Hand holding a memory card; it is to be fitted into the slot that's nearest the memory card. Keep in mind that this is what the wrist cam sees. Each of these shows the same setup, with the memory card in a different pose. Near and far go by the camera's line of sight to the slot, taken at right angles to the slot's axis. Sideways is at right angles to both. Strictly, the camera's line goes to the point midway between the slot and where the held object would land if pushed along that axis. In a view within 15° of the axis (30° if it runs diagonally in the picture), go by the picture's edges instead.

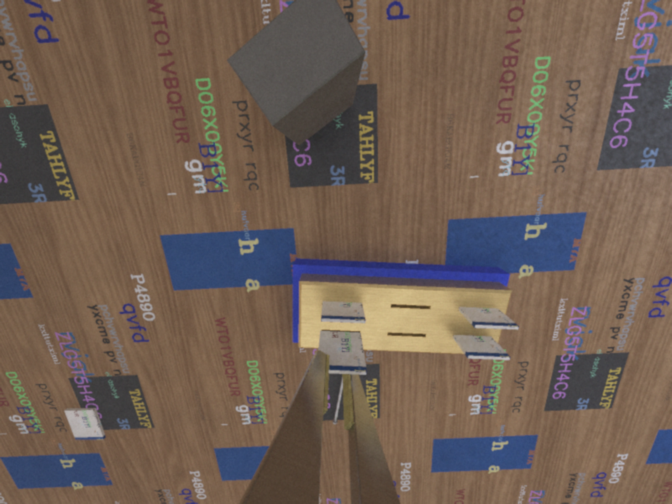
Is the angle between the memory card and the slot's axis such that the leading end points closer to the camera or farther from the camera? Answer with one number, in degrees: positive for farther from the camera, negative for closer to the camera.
0
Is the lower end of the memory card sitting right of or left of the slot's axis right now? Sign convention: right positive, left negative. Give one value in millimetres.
-0.2
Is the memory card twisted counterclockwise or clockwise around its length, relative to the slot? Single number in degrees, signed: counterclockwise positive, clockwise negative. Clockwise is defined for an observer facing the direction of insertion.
0
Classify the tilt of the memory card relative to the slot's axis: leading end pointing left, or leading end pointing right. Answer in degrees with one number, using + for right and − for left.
0
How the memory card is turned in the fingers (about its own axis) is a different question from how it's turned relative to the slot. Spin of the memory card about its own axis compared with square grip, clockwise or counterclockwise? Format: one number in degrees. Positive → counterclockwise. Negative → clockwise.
31
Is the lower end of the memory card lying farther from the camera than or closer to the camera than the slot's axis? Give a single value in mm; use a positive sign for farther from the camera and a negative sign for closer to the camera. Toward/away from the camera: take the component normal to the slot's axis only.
-5.0
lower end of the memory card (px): (340, 332)
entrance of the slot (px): (340, 332)

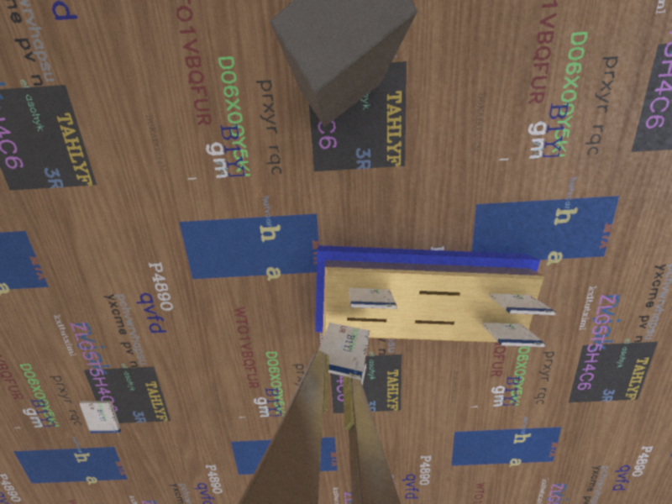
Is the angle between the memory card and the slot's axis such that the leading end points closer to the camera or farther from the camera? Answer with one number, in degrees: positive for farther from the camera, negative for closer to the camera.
-7
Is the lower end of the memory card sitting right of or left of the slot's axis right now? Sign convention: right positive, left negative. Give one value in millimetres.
-10.9
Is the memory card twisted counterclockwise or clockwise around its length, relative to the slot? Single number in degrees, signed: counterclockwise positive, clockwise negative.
-1
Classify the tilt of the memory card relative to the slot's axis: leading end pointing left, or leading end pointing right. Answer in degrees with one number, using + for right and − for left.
15
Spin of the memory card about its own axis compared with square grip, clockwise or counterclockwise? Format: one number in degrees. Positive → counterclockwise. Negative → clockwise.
32
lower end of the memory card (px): (349, 327)
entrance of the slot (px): (366, 319)

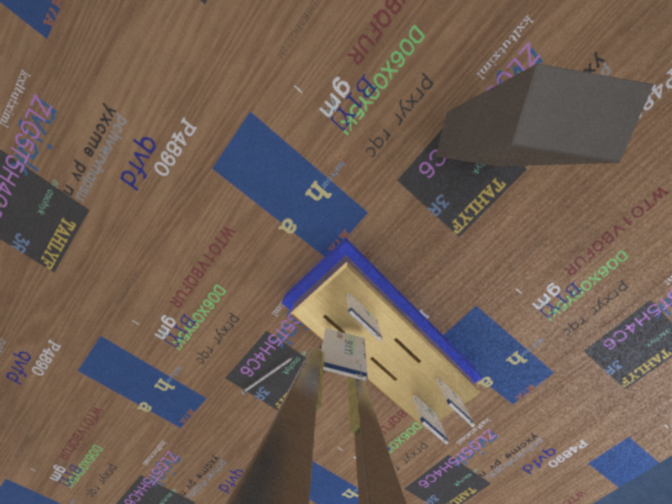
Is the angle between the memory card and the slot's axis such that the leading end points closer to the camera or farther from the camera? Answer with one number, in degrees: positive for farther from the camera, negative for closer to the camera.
1
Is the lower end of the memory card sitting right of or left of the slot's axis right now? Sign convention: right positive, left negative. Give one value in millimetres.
3.7
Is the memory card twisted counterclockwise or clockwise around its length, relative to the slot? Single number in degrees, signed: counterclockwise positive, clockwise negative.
31
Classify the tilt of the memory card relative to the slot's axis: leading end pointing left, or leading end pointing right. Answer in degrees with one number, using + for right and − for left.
3
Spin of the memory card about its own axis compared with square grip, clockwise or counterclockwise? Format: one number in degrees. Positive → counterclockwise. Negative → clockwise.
20
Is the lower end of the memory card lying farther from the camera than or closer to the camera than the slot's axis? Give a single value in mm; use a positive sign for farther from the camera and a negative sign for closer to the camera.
2.0
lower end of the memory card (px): (344, 334)
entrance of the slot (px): (338, 328)

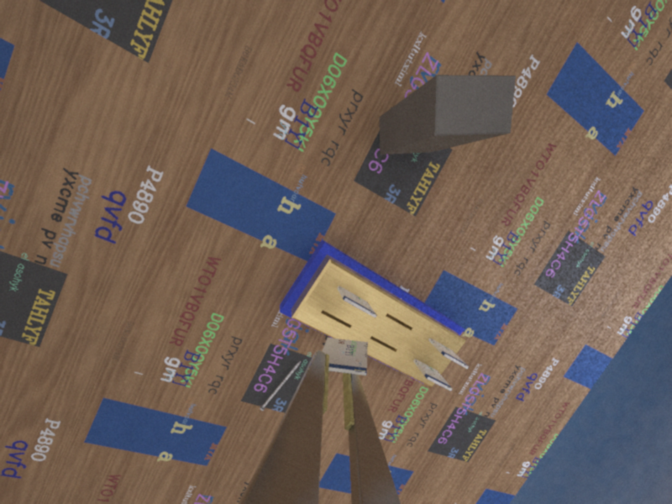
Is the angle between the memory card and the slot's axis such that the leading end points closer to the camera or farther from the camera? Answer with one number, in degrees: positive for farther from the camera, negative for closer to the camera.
14
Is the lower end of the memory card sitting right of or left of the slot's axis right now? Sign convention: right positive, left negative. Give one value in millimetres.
1.1
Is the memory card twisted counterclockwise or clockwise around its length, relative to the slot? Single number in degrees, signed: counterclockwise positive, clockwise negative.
30
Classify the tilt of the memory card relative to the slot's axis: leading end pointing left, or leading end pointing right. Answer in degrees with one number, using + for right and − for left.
15
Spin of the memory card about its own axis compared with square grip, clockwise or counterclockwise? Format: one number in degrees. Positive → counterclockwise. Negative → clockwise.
31
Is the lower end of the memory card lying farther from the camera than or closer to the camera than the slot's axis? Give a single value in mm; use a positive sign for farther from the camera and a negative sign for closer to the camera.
3.2
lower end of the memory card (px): (347, 341)
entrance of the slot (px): (336, 319)

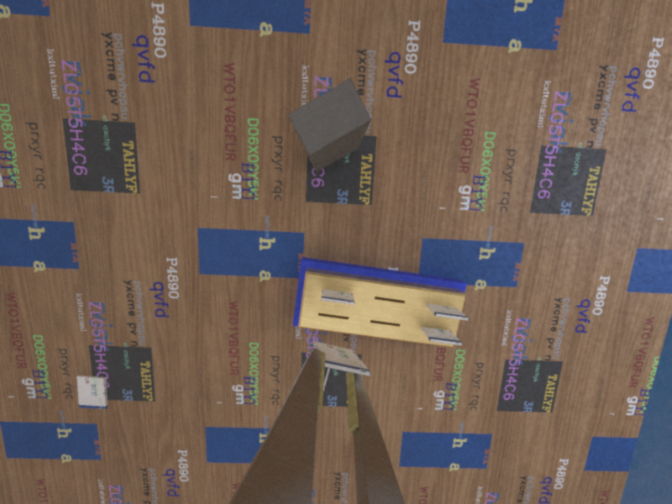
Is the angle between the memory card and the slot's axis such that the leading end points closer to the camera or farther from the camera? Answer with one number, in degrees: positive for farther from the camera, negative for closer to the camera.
10
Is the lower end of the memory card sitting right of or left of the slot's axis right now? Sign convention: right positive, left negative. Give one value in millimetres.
-0.8
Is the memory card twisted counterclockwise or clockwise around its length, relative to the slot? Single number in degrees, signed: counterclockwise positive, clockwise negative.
-9
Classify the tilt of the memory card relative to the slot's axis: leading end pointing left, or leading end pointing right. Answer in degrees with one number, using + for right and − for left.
-12
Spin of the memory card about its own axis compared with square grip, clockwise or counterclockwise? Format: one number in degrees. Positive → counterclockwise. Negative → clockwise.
16
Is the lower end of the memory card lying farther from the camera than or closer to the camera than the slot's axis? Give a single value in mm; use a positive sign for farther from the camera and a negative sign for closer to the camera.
-2.7
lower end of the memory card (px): (333, 347)
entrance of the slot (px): (333, 316)

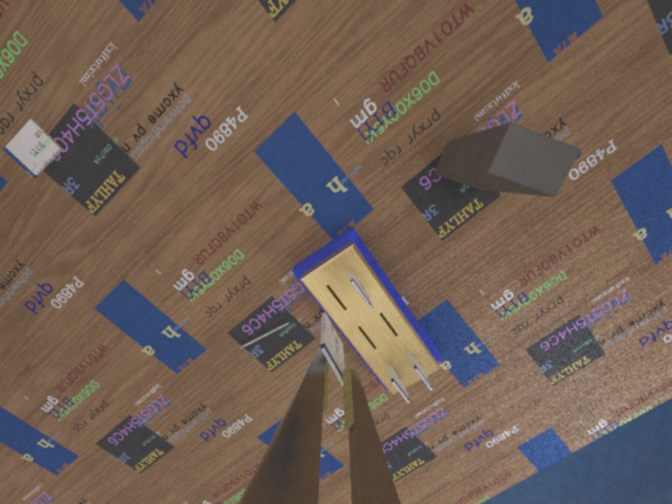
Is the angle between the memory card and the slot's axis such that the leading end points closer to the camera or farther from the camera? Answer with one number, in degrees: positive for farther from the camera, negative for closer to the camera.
0
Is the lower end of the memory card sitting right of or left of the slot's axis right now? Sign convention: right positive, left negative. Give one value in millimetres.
-3.2
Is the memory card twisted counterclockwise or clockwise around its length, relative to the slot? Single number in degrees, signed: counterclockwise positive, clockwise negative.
-9
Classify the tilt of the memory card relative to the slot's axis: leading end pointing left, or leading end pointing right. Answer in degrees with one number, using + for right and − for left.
0
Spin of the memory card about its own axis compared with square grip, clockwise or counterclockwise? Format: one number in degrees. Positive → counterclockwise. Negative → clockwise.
-30
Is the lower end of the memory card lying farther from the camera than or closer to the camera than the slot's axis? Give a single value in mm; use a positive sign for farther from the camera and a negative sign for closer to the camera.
0.2
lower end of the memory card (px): (332, 329)
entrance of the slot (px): (336, 297)

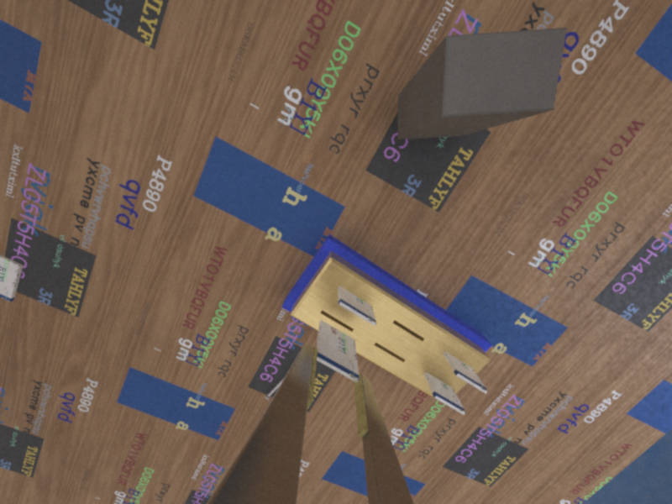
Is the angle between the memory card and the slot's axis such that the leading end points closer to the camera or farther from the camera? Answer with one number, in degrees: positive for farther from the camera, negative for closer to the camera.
0
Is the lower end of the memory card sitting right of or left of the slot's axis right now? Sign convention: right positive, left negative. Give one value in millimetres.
0.0
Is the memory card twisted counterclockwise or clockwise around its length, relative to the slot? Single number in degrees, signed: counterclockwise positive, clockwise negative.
0
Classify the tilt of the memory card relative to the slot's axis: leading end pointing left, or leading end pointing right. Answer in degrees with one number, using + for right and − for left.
0
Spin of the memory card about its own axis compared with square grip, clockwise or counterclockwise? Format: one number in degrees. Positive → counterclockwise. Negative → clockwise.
0
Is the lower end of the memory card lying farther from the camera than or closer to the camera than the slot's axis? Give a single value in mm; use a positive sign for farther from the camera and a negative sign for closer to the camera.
0.0
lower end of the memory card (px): (337, 330)
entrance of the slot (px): (337, 321)

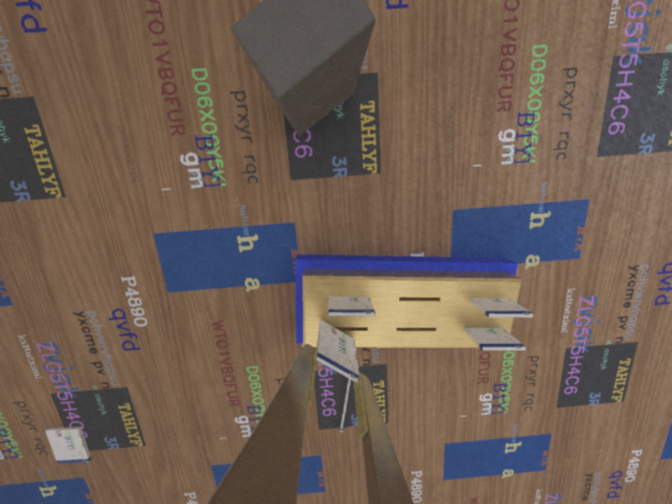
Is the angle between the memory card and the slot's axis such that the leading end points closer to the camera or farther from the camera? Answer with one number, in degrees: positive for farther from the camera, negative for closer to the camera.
-3
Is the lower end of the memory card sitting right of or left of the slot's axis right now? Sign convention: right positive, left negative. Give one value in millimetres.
-6.2
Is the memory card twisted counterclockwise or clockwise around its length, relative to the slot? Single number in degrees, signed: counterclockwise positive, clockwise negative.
-32
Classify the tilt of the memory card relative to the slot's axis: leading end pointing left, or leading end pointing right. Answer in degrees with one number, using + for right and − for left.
2
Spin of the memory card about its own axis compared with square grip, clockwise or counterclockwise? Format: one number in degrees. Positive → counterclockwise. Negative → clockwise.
0
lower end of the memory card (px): (337, 330)
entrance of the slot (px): (347, 329)
